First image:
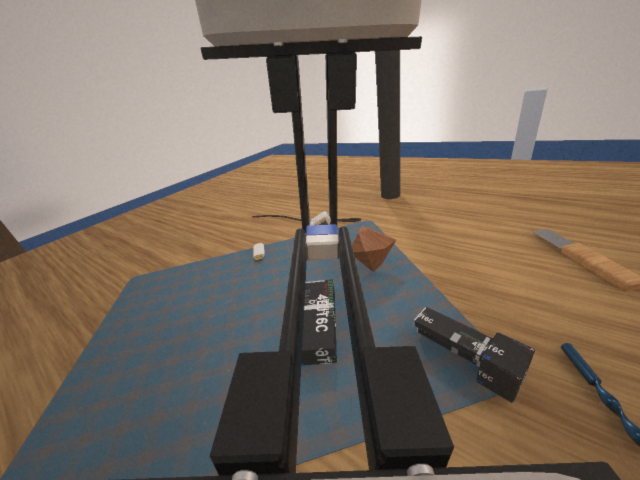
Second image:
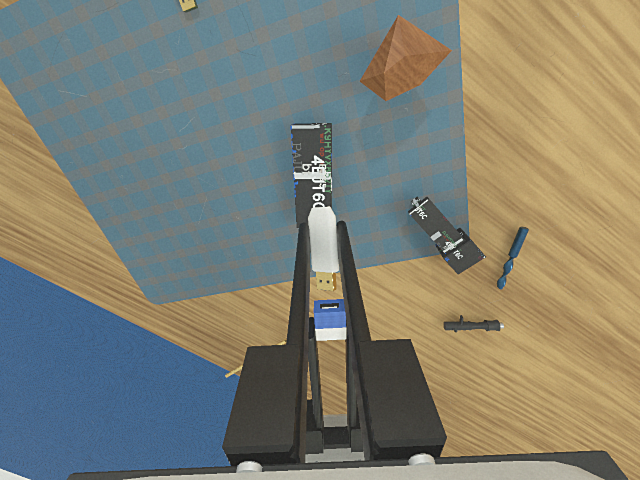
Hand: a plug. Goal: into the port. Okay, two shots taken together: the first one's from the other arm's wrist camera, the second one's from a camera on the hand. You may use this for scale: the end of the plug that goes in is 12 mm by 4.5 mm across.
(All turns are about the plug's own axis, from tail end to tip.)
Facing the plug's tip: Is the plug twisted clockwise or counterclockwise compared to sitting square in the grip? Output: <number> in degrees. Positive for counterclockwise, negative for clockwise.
31
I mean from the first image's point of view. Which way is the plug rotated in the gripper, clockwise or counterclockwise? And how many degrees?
counterclockwise, 31 deg
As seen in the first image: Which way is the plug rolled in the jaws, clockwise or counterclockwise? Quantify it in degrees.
counterclockwise, 31 deg
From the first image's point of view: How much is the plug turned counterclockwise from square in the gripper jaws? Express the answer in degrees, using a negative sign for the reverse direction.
31
